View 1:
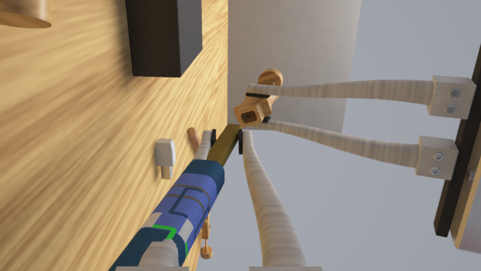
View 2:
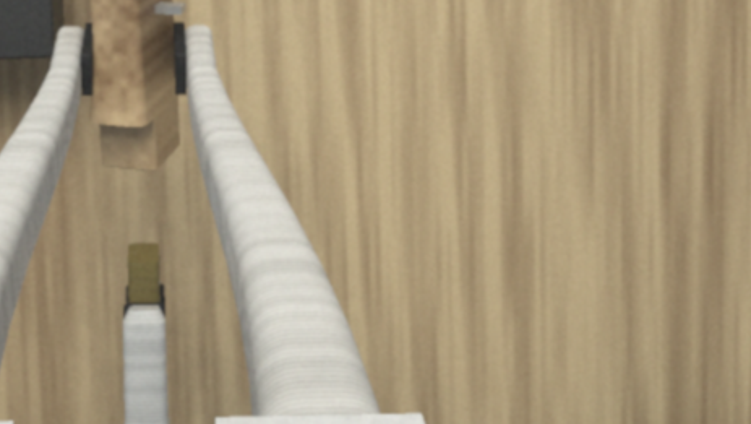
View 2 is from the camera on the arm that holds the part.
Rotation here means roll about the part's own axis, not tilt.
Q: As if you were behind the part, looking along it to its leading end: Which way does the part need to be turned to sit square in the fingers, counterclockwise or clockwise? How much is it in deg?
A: counterclockwise, 20.6°

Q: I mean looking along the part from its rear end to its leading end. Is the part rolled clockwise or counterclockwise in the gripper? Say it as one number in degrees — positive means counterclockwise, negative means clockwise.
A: -20.6

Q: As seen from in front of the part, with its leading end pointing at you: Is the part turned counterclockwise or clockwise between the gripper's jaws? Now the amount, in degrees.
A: counterclockwise, 20.6°

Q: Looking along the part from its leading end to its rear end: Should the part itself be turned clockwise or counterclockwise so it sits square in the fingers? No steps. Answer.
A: clockwise
